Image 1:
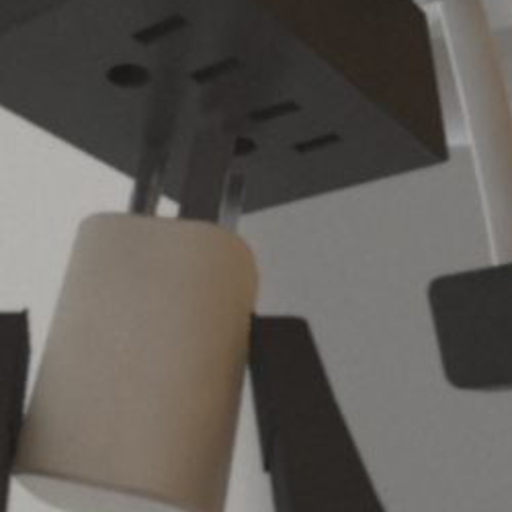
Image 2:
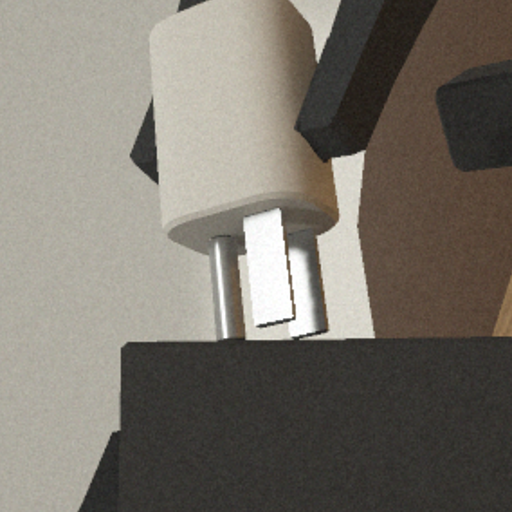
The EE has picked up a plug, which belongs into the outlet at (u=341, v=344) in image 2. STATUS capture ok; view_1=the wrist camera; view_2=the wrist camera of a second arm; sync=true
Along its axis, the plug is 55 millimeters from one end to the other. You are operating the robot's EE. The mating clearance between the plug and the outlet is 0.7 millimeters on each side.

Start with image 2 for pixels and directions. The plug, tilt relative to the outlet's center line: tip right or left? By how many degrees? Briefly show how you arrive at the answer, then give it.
Tip at [264, 336]
50 mm back along its center line: [234, 59]
If it were straight, that would be at [260, 34]
The difference has a component of 29.7 px left
At about 5.79 px/mm, that's 29.7 / 5.79 = 5.1 mm
Its tail end leans asin(5.1 / 50) = 6° that way, so its tip points right
So: Right, 6°

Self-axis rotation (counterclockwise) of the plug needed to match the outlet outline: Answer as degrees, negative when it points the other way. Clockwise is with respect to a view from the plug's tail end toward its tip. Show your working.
Across its tip, its midline runs from [219, 346] to [311, 326]
Matched to the outlet, that would run from [212, 342] to [316, 331]
So it's rolled about 26° clockwise
So: 26

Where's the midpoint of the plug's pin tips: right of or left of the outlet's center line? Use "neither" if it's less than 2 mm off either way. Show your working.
Tip at [264, 336], outlet at [341, 344]
Gap along the axis ≈ 1.4 mm
Pushed straight in, it lands at [264, 345]
Its miss has a component of 76.5 px left
Scale that way ≈ 6.5 px/mm
Offset = 76.5 / 6.5 = 11.8 mm
So: Left

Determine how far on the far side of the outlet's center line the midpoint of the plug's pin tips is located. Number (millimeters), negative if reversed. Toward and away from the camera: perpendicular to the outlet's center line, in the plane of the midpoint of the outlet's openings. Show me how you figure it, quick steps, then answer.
Image 2: tip at [264, 336], outlet at [341, 344]
Image 1: tip at [190, 152], outlet at [267, 137]
Let g be the gap along the axis, d the offset away from image 2's camera, and s the offset to the right in image 2
s ≈ -11.8 mm
In image 2 it looks 1.3 mm out along the axis: 1.0 g - 0.03 d = 1.3
In image 1 it looks -12.4 mm across the axis (right is positive): -0.48 d + 0.88 s = -12.4
Solving: g = 1.4 mm, d = 4.2 mm
So: 4.2

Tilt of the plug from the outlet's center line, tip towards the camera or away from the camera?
Towards

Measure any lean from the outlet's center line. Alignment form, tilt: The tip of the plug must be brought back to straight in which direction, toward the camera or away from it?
The tip must be brought back 9° away from the camera.

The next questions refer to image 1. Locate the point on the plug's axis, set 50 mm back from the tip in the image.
[123, 468]

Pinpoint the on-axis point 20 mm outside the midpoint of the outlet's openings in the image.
[273, 256]

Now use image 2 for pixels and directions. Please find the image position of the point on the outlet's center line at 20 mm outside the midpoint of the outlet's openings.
[337, 213]

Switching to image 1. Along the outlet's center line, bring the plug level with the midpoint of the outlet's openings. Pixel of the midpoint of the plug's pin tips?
[190, 144]

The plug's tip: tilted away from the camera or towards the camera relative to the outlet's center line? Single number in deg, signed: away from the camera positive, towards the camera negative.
5

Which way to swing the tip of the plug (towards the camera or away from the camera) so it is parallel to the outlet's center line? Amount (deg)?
Towards, 5°
